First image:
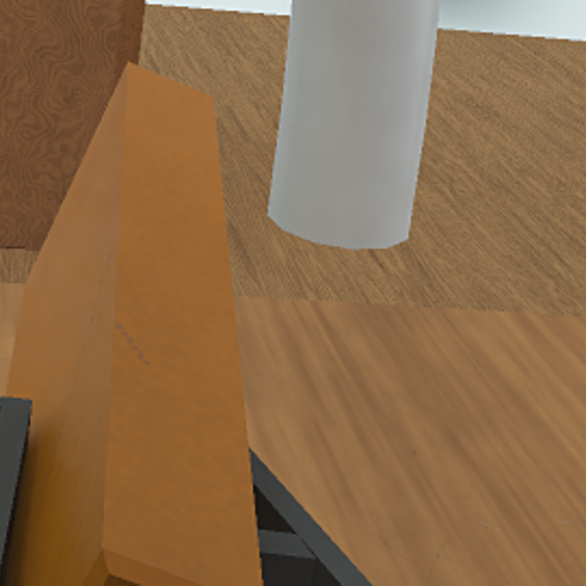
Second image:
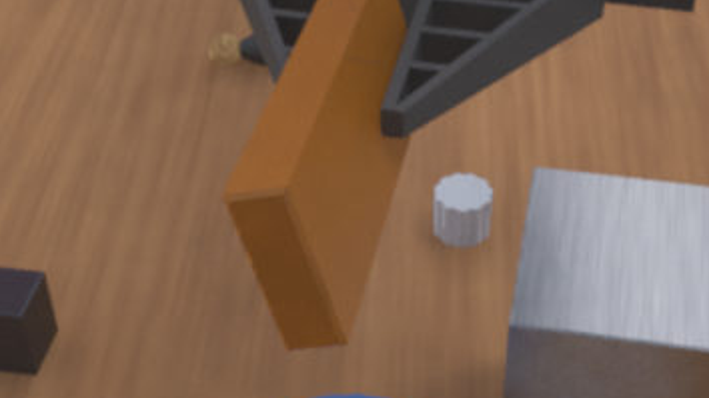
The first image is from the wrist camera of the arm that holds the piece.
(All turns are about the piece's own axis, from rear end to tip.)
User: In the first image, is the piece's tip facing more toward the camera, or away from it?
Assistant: Away
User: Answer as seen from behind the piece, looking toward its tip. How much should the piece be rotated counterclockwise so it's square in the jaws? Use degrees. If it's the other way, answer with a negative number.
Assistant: 17
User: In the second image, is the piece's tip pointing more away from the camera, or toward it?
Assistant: Toward
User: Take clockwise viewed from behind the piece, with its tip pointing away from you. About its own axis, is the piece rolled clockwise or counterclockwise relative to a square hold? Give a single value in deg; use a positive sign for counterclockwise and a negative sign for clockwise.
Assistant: -17
